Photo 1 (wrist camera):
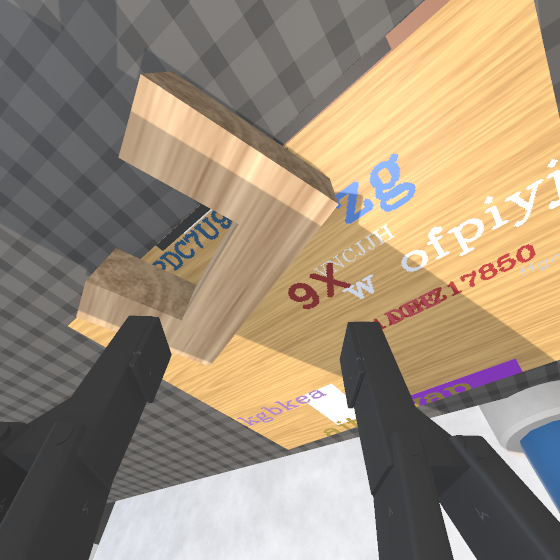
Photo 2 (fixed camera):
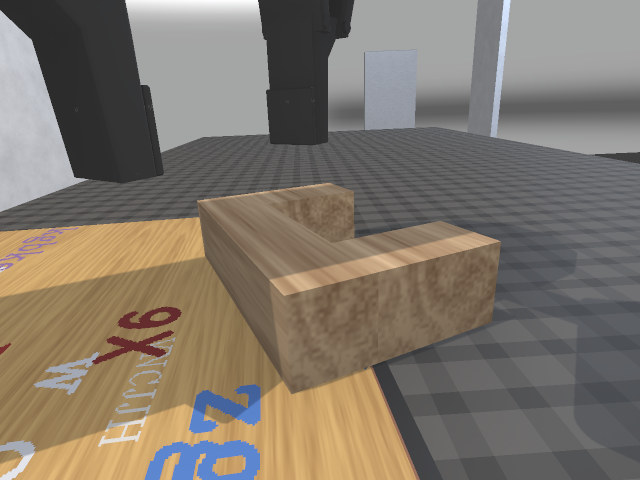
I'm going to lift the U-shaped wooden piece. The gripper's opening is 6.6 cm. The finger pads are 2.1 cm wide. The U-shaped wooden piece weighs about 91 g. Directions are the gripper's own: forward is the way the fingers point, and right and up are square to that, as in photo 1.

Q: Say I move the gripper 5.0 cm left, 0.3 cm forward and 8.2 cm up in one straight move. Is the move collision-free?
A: Yes

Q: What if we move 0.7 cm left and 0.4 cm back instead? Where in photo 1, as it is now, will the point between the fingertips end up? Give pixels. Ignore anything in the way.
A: (235, 345)

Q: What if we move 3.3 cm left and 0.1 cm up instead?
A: (166, 334)

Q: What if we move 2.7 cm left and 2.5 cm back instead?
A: (159, 400)
